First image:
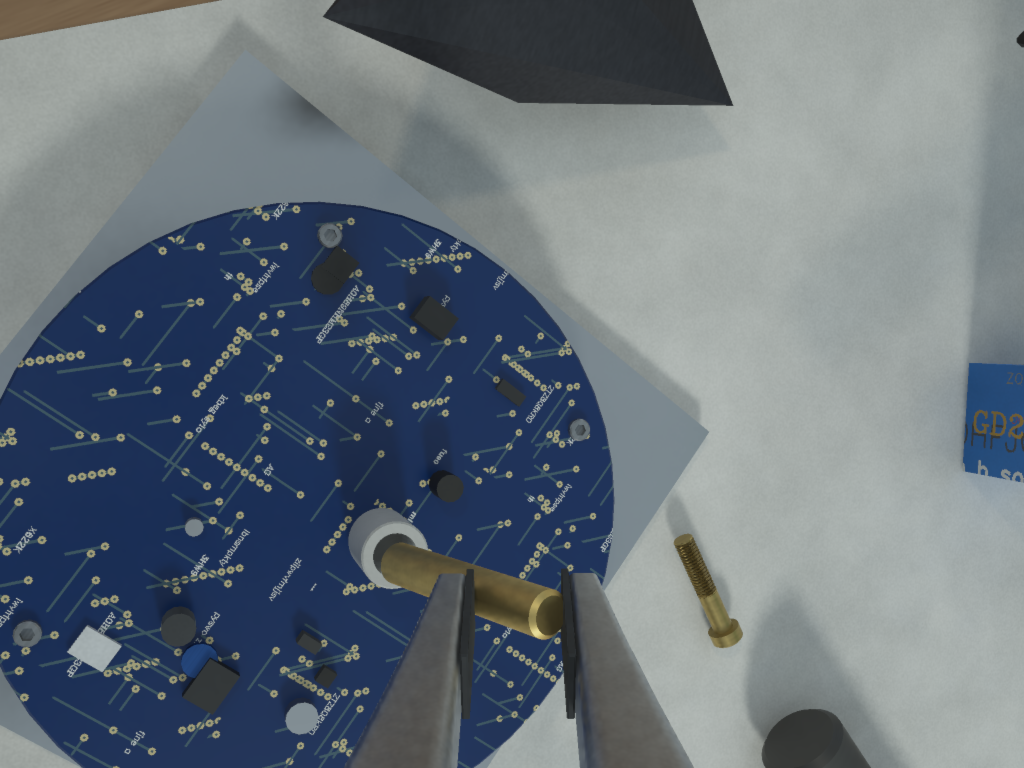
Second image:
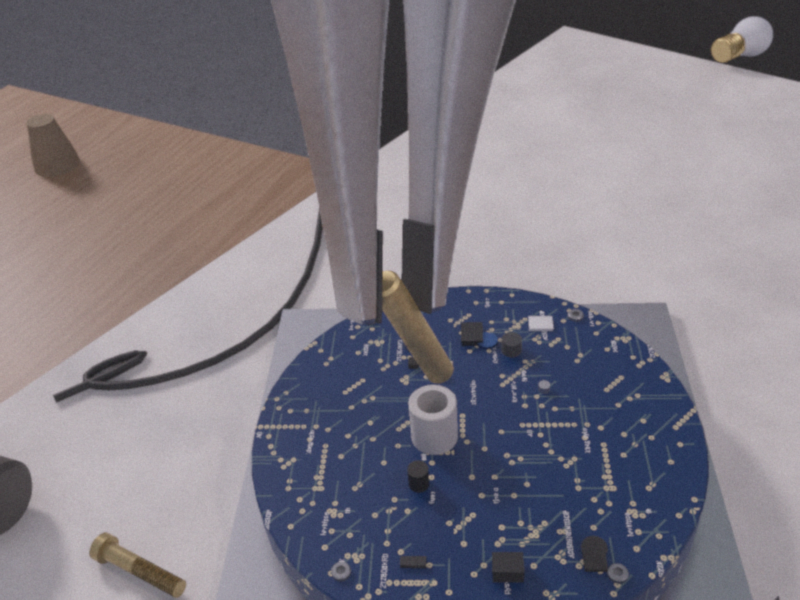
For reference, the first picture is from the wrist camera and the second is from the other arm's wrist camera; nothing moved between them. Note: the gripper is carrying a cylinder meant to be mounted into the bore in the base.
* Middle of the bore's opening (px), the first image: [395, 555]
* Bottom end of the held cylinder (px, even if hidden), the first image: [396, 562]
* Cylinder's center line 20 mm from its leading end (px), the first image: [453, 582]
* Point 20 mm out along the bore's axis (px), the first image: [416, 578]
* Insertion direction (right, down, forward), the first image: [-0.33, -0.06, 0.94]
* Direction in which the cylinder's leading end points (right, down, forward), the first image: [-0.64, -0.05, 0.77]
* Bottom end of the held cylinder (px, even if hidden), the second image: [440, 372]
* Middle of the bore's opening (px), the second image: [432, 401]
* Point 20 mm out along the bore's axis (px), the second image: [429, 356]
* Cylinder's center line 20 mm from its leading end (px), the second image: [418, 337]
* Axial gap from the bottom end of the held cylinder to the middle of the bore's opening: 13 mm
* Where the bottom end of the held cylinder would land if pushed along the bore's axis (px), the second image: [442, 401]
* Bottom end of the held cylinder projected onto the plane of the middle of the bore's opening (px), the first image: [383, 548]
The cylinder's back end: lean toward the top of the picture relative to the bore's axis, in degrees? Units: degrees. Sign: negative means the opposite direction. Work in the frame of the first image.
0
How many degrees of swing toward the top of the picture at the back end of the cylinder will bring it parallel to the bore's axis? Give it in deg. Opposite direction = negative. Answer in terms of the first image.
0
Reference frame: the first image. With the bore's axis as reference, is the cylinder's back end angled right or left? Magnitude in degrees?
21° right
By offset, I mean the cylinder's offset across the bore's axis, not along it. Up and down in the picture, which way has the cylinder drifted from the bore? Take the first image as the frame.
Up
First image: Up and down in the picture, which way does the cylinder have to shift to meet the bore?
Down
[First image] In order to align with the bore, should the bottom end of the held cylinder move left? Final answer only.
No
